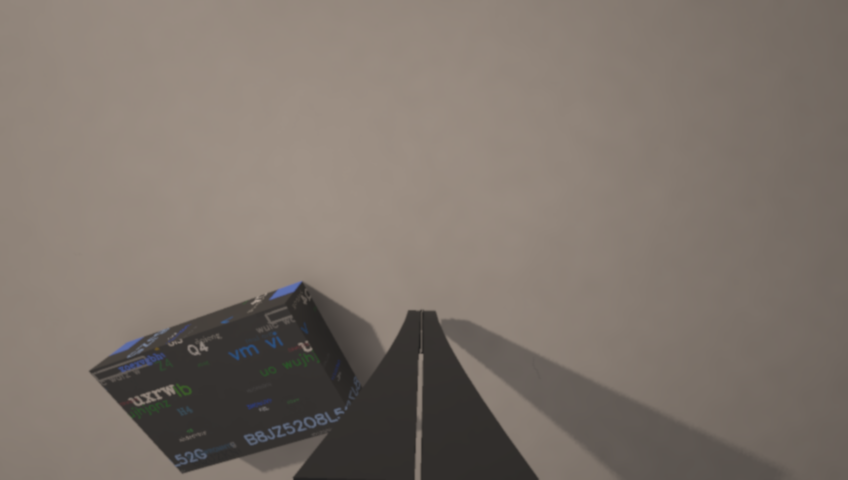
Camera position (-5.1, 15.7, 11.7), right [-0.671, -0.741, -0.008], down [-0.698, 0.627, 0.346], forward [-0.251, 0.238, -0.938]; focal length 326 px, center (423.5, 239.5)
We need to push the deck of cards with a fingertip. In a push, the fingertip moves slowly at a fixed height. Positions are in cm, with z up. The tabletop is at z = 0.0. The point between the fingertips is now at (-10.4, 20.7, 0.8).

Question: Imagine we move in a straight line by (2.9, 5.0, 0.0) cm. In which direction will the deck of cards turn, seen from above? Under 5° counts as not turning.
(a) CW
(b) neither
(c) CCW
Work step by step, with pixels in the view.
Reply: The push goes from (421, 315) to (283, 341).
In the view, it goes mostly left.
The center of mass is at (238, 382).
The push's line passes above the center of mass.
Pushing left, above the center of mass, turns it counterclockwise.
Answer: c

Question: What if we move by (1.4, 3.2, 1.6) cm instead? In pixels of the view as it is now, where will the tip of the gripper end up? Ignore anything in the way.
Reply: (328, 366)
